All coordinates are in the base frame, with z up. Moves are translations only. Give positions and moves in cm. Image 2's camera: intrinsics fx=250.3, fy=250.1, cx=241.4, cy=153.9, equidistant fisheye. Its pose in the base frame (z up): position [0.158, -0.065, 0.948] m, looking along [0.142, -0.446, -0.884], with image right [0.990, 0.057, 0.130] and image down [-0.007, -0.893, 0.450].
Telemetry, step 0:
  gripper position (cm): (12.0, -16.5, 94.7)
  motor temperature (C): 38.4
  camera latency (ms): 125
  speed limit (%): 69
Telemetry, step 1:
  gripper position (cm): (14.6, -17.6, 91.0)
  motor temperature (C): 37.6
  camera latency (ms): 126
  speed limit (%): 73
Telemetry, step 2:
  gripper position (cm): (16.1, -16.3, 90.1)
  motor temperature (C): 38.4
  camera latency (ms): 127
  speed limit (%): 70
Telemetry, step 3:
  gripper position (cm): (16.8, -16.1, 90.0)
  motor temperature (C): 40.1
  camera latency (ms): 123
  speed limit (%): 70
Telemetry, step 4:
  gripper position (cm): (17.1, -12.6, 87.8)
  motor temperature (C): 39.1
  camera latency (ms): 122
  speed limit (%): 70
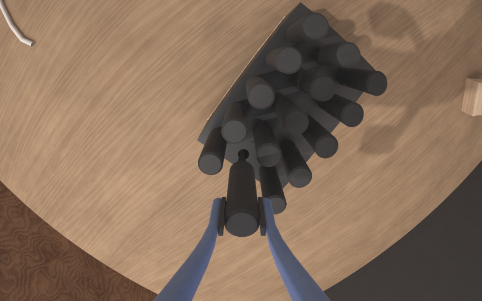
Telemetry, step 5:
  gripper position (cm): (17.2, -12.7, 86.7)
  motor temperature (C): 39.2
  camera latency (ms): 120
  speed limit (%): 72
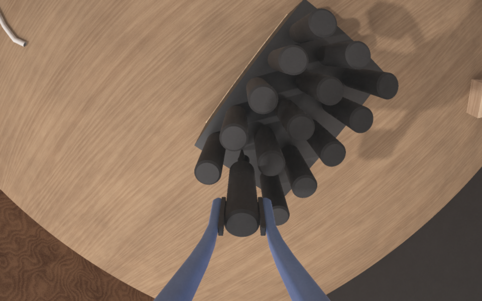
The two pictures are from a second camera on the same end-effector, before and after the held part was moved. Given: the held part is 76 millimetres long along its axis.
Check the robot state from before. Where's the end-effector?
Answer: (17.2, -12.7, 86.7)
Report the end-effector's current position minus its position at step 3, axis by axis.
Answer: (0.4, 3.4, -3.3)
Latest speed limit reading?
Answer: 72%
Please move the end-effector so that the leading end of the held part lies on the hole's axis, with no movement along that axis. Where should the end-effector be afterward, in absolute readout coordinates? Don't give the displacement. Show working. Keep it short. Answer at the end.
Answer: Now at (17.2, -12.7, 86.7)
Move by (0.1, -0.7, 0.1)
x: 17.2 + 0.1 = 17.3
y: -12.7 - 0.7 = -13.4
z: 86.7 + 0.1 = 86.8
Answer: (17.3, -13.4, 86.8)
